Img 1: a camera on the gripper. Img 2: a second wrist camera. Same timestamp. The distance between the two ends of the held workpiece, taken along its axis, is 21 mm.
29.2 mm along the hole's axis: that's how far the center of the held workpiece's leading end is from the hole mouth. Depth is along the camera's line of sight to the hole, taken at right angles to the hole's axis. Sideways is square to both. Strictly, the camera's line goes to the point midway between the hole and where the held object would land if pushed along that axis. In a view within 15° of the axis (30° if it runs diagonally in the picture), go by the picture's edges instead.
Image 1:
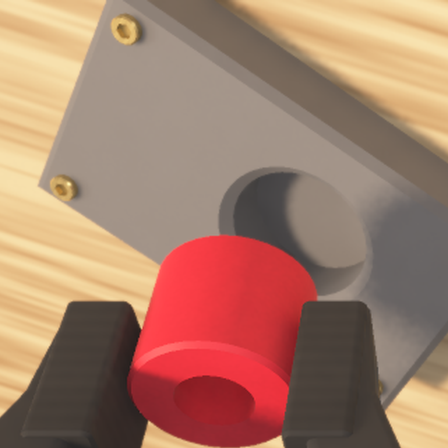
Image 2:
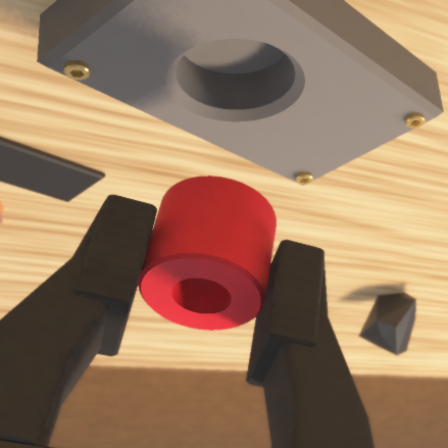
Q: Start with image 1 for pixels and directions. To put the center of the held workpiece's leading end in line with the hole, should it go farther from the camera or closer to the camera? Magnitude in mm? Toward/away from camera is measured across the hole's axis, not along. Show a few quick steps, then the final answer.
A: Image 1: leading end at (238, 292), hole at (294, 241)
Image 2: leading end at (219, 217), hole at (237, 83)
Let g be the gap along the axis, d the offset away from image 1's camera, and s the offset to the right in image 1
s ≈ -2.0 mm
In image 1 it looks 11.5 mm out along the axis: 0.63 g + 0.78 d + 0.01 s = 11.5
In image 2 it looks 27.6 mm out along the axis: 0.8 g - 0.38 d - 0.46 s = 27.6
Solving: g = 29.2 mm, d = -8.8 mm
So: 8.8 mm farther
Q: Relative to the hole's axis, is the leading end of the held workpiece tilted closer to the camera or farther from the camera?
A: Closer
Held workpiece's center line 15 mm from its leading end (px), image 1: (221, 367)
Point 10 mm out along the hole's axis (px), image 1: (272, 270)
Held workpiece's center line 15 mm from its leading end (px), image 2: (207, 272)
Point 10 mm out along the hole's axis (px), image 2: (239, 121)
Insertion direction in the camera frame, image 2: [-0.14, -0.91, 0.40]
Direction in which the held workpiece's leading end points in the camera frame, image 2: [0.00, -0.75, 0.66]
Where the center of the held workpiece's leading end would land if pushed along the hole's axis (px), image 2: (213, 102)
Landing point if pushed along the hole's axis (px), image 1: (309, 204)
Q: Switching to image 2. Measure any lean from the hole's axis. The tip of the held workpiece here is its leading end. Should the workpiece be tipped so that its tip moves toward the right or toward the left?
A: Its tip should move toward the left.
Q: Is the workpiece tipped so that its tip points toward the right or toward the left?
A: Its tip points toward the right.
